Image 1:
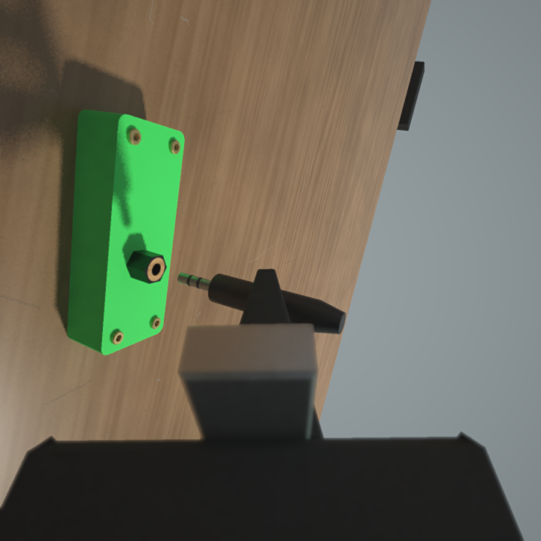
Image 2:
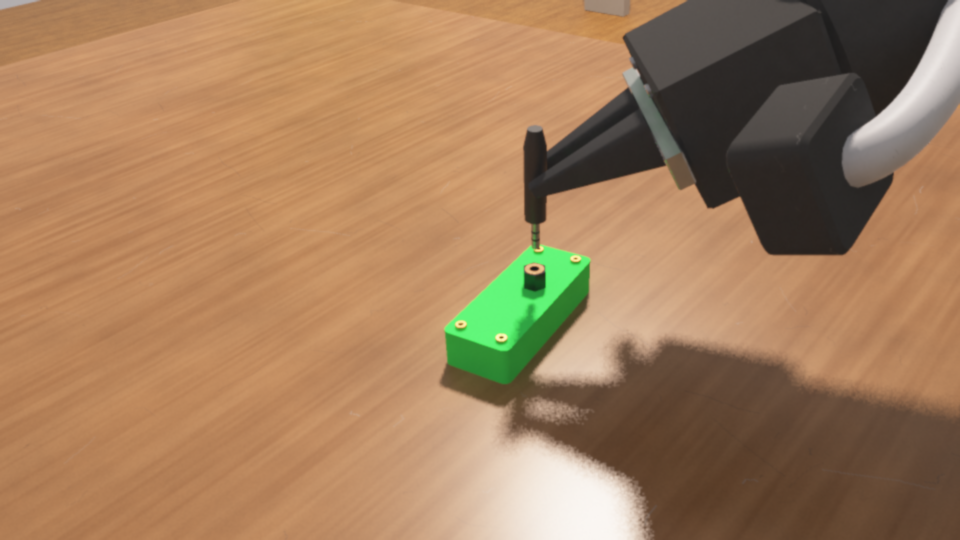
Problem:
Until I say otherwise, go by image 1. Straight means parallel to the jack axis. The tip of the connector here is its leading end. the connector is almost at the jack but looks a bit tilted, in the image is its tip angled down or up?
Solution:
its tip is angled down.

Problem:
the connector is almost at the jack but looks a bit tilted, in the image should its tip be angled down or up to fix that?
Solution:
its tip should be angled up.

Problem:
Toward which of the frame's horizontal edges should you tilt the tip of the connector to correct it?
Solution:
Toward the top edge

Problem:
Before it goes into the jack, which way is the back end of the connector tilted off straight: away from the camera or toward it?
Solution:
The back end is tilted 2° toward the camera.

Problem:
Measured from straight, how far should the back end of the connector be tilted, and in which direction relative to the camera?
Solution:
2°, away from the camera

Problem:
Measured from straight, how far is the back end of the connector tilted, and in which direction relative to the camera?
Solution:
2°, toward the camera
